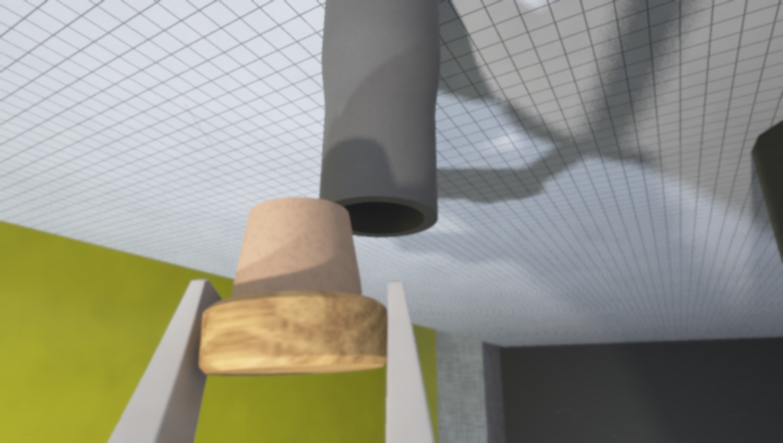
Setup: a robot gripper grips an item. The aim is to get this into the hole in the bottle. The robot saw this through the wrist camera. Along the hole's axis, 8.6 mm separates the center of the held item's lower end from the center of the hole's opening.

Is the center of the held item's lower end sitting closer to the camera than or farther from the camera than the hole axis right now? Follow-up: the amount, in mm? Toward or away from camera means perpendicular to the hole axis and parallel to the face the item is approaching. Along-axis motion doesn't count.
Closer, 23.1 mm
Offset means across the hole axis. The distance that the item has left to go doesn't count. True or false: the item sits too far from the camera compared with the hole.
False
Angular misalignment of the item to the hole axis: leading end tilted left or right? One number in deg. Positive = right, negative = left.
-3
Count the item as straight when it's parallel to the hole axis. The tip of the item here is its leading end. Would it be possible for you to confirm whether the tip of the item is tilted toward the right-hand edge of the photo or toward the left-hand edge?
It is tilted toward the left-hand edge.
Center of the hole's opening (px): (378, 219)
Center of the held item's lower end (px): (300, 216)
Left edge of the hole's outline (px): (331, 217)
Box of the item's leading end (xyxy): [249, 196, 348, 232]
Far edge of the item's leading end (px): (303, 232)
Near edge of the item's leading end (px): (296, 196)
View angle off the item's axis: 69°
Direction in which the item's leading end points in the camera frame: [-0.05, -0.94, 0.35]
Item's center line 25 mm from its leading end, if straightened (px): (288, 363)
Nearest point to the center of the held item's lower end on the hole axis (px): (377, 254)
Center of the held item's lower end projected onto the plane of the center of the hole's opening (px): (303, 172)
